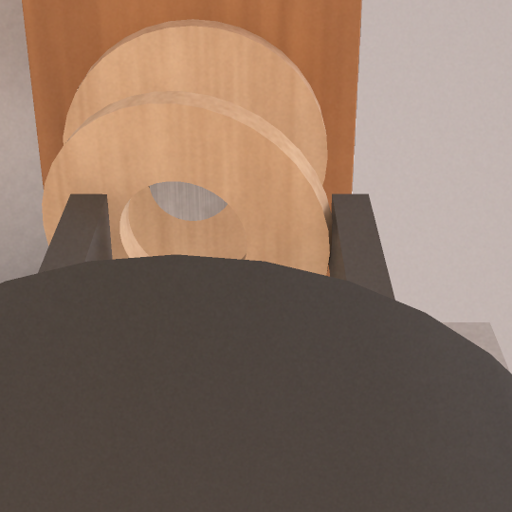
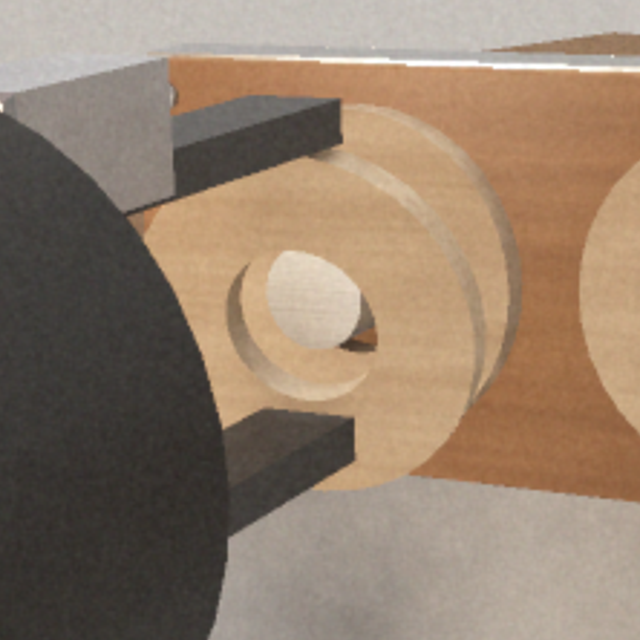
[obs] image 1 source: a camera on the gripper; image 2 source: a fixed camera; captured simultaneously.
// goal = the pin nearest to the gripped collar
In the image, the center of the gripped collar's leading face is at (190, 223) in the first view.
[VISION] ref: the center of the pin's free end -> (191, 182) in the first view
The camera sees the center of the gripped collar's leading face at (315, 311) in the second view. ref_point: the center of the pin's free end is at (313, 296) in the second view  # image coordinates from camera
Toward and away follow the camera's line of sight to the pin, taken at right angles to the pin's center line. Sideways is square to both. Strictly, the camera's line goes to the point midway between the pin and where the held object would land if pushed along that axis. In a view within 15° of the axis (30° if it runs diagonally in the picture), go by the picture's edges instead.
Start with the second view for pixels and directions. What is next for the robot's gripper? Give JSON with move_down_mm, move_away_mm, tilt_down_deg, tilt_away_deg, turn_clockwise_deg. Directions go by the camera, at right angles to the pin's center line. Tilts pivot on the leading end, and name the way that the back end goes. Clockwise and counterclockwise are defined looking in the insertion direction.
{"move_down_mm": -1.9, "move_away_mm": 4.0, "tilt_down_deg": -12, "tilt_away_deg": 1, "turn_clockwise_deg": 0}
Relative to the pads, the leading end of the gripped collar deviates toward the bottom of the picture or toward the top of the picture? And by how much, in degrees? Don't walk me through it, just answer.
up, 11°
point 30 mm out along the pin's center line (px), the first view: (179, 264)
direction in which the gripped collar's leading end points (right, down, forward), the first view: [0.19, -0.55, 0.81]
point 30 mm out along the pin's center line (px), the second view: (195, 350)
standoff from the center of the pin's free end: 7.2 mm
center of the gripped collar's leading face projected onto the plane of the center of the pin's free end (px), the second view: (340, 299)
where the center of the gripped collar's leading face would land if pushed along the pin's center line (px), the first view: (192, 205)
